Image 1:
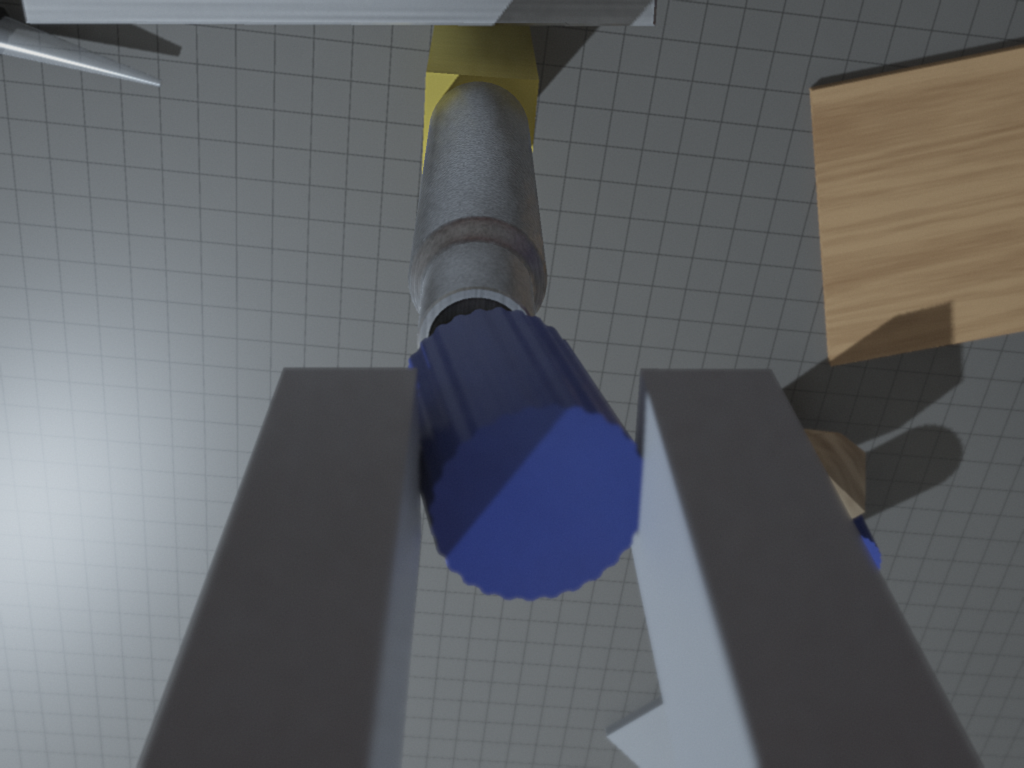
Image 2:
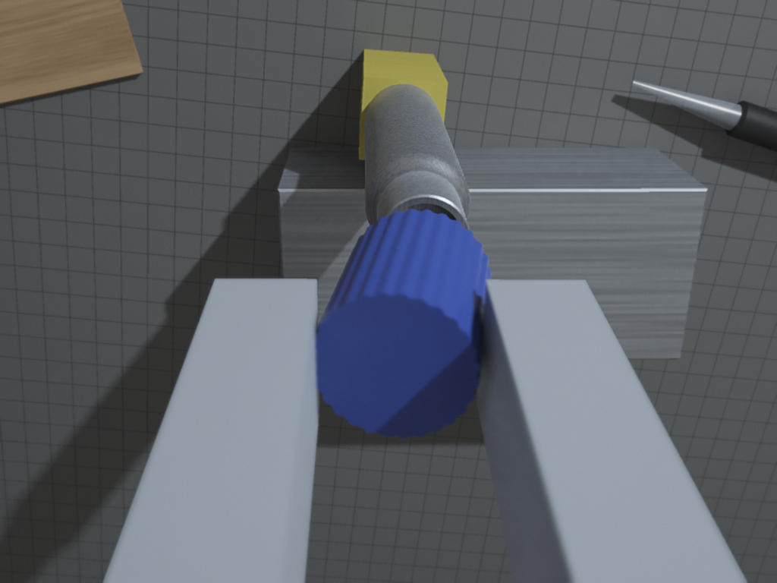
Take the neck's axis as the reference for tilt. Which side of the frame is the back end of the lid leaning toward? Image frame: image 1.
Right
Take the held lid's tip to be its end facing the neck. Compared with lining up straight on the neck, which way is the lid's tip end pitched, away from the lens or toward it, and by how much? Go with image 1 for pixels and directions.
Away from the lens, 5°
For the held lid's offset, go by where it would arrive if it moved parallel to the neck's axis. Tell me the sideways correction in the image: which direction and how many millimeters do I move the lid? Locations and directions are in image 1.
Left, 1.6 mm
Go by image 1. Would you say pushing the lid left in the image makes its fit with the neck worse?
No
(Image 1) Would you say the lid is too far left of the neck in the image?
No
